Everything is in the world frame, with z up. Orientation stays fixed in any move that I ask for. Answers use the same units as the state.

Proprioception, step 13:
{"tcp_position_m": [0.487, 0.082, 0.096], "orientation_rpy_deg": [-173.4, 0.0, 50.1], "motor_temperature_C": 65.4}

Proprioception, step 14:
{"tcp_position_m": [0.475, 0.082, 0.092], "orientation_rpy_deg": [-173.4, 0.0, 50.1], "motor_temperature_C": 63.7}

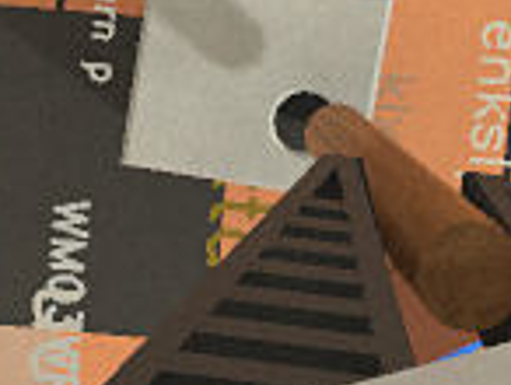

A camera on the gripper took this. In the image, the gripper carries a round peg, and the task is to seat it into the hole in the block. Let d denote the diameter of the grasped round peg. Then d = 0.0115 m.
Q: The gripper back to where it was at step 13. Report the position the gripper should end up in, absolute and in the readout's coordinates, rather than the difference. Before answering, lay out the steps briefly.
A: Now at [0.475, 0.082, 0.092]
Move by [0.012, 0.000, 0.004]
x: 0.475 + 0.012 = 0.487
y: 0.082 + 0.000 = 0.082
z: 0.092 + 0.004 = 0.096
So: [0.487, 0.082, 0.096]
